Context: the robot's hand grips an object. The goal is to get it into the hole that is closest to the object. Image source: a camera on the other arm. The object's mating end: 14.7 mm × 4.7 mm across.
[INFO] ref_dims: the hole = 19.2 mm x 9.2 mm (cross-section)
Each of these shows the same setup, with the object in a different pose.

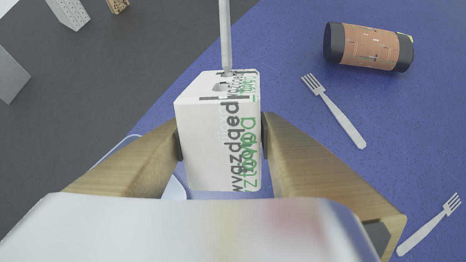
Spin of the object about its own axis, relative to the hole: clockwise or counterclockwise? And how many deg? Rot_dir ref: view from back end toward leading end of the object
0 degrees
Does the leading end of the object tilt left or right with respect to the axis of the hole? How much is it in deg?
left, 1 degree
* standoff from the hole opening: 2.0 mm

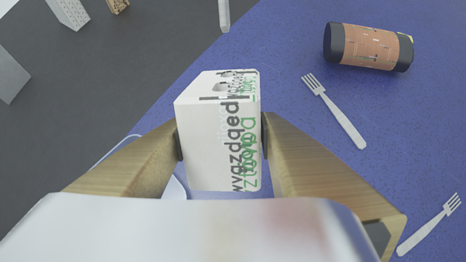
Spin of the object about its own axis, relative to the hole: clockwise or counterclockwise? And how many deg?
0 degrees
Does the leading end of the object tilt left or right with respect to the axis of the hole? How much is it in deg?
0 degrees
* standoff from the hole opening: 25.6 mm

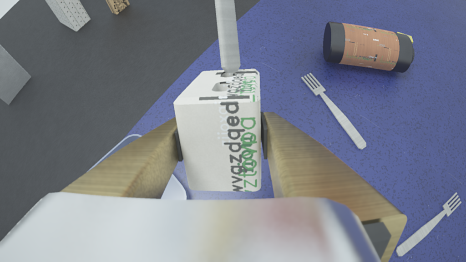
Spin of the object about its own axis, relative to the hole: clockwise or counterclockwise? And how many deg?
clockwise, 37 degrees
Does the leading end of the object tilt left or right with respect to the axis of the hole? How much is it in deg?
right, 2 degrees
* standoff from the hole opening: 0.7 mm

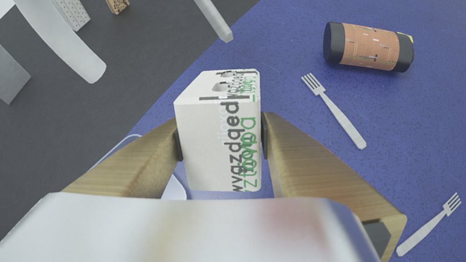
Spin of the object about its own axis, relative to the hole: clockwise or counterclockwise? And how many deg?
counterclockwise, 26 degrees
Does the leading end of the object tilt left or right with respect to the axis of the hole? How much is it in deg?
right, 29 degrees
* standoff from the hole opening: 20.3 mm

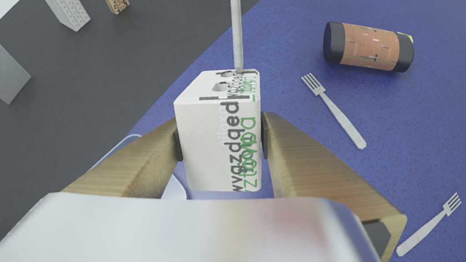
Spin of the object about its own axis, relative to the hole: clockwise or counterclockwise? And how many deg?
0 degrees
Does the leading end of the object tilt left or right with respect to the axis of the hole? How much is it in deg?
0 degrees
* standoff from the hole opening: 1.1 mm

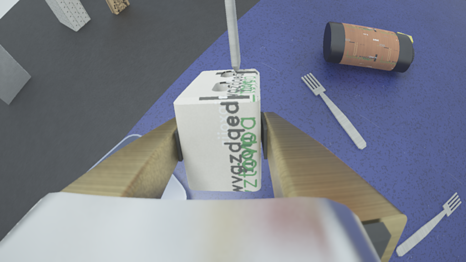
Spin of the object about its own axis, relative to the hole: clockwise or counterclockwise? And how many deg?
clockwise, 1 degree
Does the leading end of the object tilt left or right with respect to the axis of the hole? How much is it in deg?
right, 2 degrees
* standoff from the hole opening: 1.7 mm

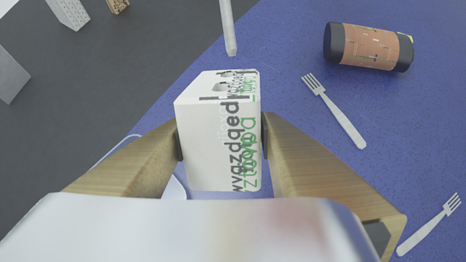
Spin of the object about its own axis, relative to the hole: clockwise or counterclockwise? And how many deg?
counterclockwise, 17 degrees
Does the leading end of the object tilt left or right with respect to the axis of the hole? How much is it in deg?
right, 4 degrees
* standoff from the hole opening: 11.3 mm

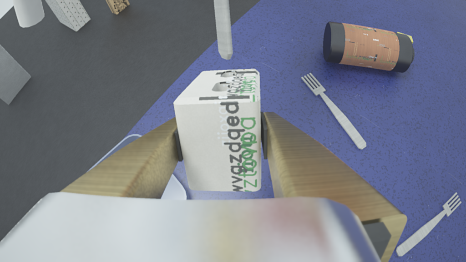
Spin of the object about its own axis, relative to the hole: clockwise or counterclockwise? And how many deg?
counterclockwise, 32 degrees
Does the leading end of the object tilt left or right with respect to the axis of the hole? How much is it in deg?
right, 1 degree
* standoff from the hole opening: 8.7 mm
